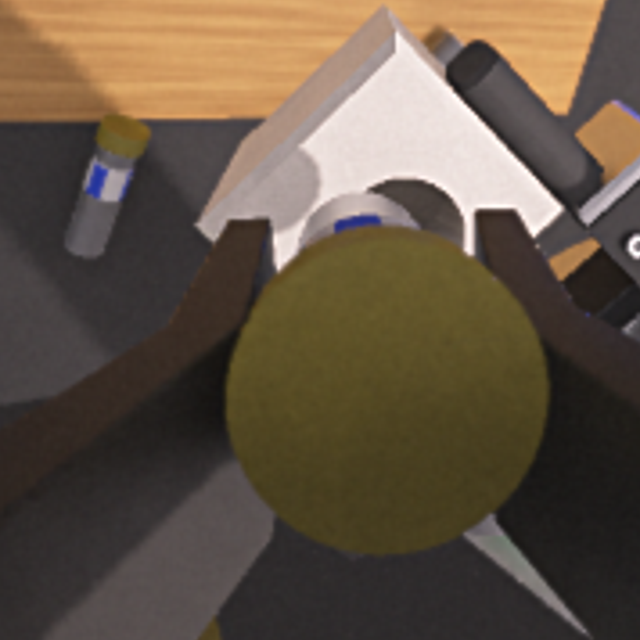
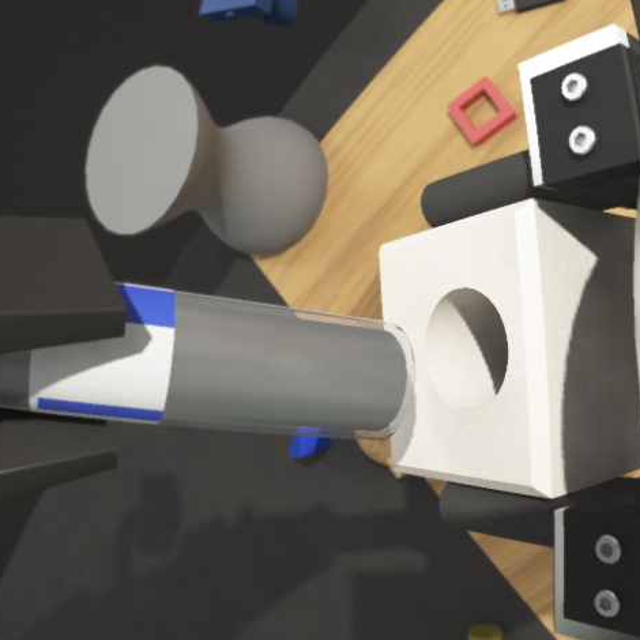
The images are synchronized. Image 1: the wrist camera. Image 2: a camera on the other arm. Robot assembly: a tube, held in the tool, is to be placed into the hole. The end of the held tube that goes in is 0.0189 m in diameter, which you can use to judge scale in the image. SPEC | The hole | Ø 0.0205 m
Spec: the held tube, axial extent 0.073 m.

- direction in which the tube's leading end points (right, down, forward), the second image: [0.89, 0.12, 0.44]
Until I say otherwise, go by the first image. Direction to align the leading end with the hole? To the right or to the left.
right
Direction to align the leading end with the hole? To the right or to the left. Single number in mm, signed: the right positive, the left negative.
+7.1
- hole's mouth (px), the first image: (404, 237)
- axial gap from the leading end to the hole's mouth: 11.0 mm
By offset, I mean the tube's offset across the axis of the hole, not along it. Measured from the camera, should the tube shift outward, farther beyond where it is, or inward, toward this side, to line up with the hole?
Outward
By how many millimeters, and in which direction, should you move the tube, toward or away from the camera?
1.9 mm away from the camera
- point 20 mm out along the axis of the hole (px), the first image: (411, 282)
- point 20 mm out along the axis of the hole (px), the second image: (360, 356)
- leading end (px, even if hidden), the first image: (360, 253)
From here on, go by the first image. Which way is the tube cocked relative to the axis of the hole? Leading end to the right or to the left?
left
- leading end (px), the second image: (389, 381)
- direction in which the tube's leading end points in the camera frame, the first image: [-0.11, -0.08, 0.99]
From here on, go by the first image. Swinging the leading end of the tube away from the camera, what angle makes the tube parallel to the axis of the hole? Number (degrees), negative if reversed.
-11
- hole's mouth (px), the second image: (463, 350)
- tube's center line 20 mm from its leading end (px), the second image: (269, 369)
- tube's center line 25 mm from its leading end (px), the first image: (366, 282)
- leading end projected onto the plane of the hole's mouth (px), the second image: (442, 377)
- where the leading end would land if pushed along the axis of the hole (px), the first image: (359, 230)
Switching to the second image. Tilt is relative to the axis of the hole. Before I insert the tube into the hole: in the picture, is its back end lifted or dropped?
Lifted
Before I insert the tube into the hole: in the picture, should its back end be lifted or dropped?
Dropped
